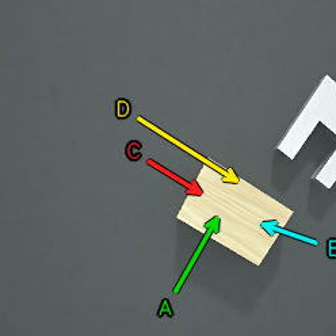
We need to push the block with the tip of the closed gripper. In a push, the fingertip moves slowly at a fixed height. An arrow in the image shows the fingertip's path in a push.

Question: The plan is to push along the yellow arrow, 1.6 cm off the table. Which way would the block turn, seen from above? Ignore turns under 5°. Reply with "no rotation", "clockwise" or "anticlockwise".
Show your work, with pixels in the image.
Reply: The push goes from (139, 118) to (236, 180).
In the image, it goes mostly right.
The center of mass is at (232, 213).
The push's line passes above the center of mass.
Pushing right, above the center of mass, turns it clockwise.
Answer: clockwise
